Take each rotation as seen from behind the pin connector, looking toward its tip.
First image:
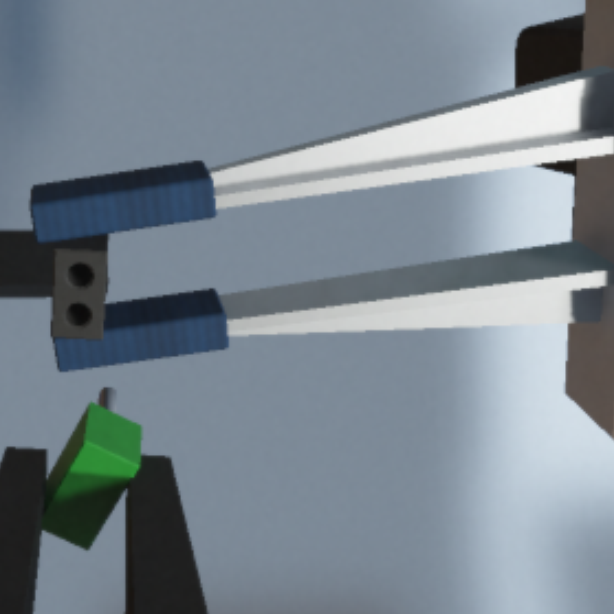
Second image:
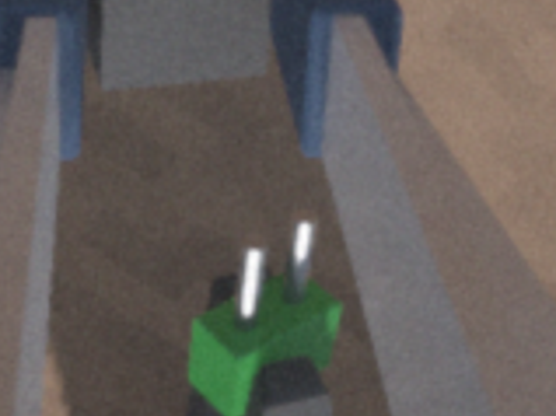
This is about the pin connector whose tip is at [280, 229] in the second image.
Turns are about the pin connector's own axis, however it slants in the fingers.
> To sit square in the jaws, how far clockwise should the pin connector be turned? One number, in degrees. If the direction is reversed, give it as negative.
-23

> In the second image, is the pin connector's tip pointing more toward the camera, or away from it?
Toward
